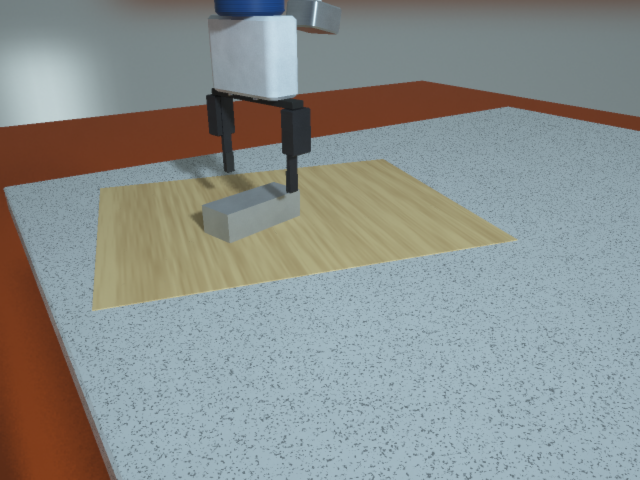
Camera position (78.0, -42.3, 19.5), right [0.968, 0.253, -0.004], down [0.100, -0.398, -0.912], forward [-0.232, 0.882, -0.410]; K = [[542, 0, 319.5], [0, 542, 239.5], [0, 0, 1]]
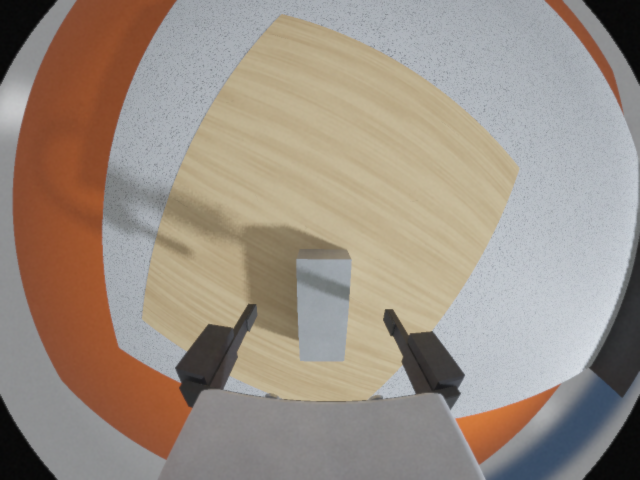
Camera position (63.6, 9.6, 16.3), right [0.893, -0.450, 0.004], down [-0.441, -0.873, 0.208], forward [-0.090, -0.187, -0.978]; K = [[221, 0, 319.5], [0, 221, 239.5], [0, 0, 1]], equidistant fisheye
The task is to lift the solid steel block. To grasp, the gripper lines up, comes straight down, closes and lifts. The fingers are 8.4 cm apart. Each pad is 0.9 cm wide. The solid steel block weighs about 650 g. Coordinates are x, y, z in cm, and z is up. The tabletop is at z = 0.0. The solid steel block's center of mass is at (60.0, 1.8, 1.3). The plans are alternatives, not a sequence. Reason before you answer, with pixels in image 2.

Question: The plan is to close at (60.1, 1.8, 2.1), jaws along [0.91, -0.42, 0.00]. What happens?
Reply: Open fingertips: (268, 313) and (380, 309)
Their height above the table: 2.1 cm
Way in: clear.
The fingers overlap it by 0.6 cm from their tips.
Width at the pads: 3.6 cm
Once gripped, the pads press on it head-on.
Weight: about 650 g
Center of mass: (322, 308), 0.1 cm horizontally from the middle of where it's gripped
The pads can hold that.
Answer: It's held firmly, and lifts cleanly.

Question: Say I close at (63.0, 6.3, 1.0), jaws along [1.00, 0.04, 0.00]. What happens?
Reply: Open fingertips: (282, 265) and (384, 210)
Their height above the table: 1.0 cm
Way in: clear.
The fingers overlap it by 1.7 cm from their tips.
They only catch its edge, so the first finger pushes it aside.
Answer: A finger catches its edge, and pushes it aside.

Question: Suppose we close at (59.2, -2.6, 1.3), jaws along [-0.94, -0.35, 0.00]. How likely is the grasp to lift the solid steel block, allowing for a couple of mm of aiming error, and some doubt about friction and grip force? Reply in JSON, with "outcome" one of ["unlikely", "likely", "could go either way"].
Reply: Open fingertips: (305, 373) and (373, 319)
Their height above the table: 1.3 cm
Way in: clear.
The fingers overlap it by 1.4 cm from their tips.
They meet a corner or a slope.
That's too steep for friction to hold.
Answer: {"outcome": "unlikely"}

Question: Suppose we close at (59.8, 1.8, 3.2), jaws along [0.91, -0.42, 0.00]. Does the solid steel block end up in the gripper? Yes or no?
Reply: Open fingertips: (263, 322) and (380, 318)
Their height above the table: 3.2 cm
Way in: clear.
Between the pads: nothing. They close 0.5 cm short of it.
Answer: No

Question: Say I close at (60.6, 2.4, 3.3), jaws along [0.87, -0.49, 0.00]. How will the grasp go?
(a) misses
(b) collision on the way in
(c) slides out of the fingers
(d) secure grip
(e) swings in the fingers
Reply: Open fingertips: (266, 308) and (387, 312)
Their height above the table: 3.3 cm
Way in: clear.
Between the pads: nothing. They close 0.6 cm short of it.
Answer: a

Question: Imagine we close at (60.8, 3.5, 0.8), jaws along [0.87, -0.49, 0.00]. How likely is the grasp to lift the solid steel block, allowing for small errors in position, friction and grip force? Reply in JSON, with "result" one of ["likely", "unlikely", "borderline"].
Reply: Open fingertips: (267, 280) and (375, 284)
Their height above the table: 0.8 cm
Way in: clear.
The fingers overlap it by 1.9 cm from their tips.
Width at the pads: 3.6 cm
Once gripped, the pads press on it head-on.
Weight: about 650 g
Center of mass: (322, 308), 1.9 cm horizontally from the middle of where it's gripped
The pads can hold that.
Answer: {"result": "likely"}

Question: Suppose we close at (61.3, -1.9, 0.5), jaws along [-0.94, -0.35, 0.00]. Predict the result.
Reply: Open fingertips: (322, 356) and (391, 297)
Their height above the table: 0.5 cm
Way in: clear.
The fingers overlap it by 2.2 cm from their tips.
They only catch its edge, so the first finger pushes it aside.
Answer: A finger catches its edge, and pushes it aside.
